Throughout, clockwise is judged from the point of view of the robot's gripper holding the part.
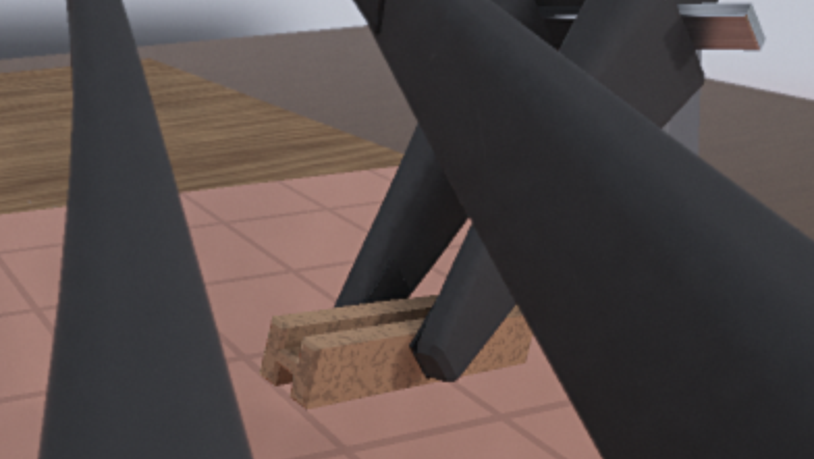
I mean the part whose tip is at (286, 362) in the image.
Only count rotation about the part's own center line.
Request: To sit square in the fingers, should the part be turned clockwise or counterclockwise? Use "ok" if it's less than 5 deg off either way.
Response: Clockwise

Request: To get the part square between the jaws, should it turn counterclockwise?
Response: No
